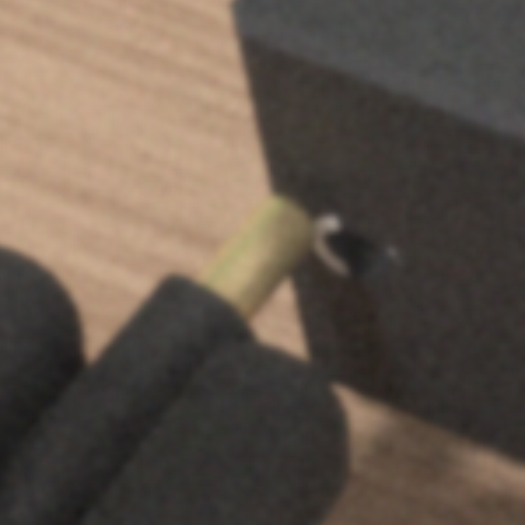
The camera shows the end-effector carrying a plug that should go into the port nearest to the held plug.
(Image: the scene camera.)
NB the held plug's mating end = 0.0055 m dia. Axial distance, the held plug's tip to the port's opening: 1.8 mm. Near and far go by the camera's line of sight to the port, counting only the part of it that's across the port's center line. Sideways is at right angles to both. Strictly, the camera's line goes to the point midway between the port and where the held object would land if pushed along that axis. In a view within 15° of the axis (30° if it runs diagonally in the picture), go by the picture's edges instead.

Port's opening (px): (356, 253)
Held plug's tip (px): (295, 213)
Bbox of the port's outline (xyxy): [322, 229, 390, 277]
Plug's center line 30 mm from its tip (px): (53, 504)
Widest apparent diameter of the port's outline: 76 px
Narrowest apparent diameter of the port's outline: 34 px
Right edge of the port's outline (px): (388, 273)
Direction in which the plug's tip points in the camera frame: [0.52, -0.69, 0.50]
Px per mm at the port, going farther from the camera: 5.4
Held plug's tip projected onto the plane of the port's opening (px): (306, 196)
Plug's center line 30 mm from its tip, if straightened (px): (95, 524)
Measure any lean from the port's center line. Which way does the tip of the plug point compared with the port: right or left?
Right
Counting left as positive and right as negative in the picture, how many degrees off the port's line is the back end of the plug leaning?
7°
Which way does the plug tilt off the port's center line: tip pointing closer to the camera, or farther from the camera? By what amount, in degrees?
Closer, 3°
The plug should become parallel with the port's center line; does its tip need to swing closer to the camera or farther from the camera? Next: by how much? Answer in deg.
Farther, 3°
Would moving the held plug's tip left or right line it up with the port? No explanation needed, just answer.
Right
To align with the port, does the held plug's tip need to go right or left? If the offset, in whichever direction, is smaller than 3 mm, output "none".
Right
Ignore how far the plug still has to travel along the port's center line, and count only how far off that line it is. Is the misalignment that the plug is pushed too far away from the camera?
No
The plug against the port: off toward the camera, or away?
toward the camera
